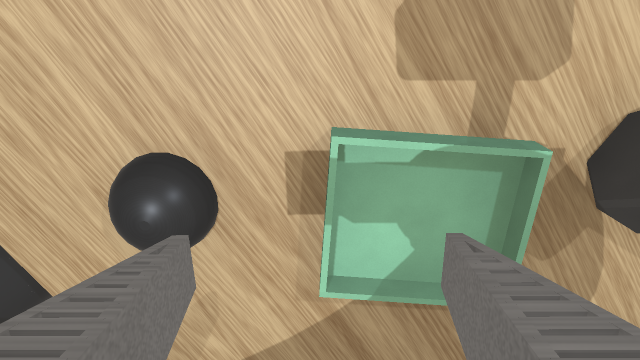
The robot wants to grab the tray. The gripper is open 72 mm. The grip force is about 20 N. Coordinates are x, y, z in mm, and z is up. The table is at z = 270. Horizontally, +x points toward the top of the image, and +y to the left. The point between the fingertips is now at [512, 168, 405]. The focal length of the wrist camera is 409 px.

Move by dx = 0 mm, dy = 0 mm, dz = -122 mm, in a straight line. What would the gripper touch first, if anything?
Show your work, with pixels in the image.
Path of the gripper's tip: [316, 261] to [323, 144]
Height above the table: 135 mm to 13 mm
After 114 mm, a finger hits the tray at [389, 140].
Answer: The tray
